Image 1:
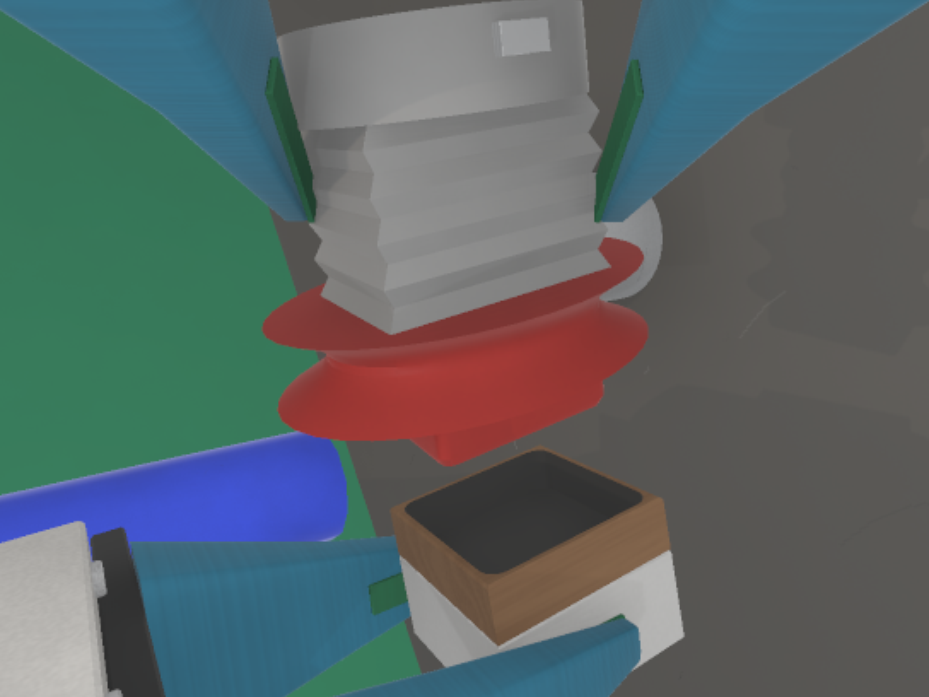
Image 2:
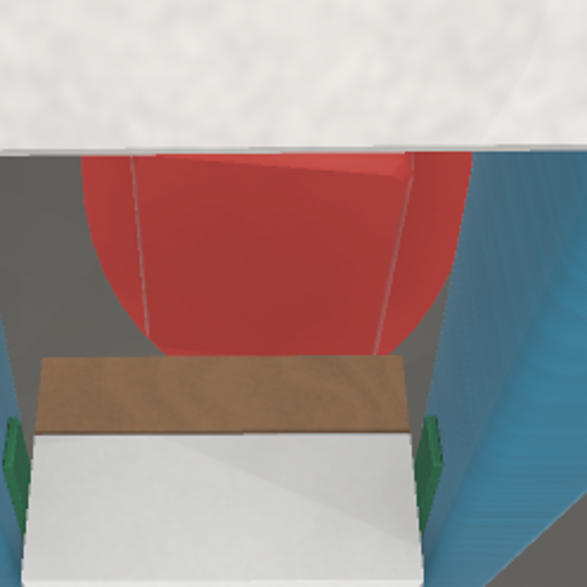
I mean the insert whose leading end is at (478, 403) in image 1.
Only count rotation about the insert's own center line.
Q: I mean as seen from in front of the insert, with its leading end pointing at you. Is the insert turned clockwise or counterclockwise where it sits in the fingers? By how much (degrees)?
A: clockwise, 31°
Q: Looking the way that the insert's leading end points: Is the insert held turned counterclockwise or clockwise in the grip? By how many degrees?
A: counterclockwise, 31°
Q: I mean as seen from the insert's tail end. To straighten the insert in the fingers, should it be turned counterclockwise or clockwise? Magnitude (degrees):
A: clockwise, 31°
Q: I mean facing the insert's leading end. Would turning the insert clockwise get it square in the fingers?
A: no
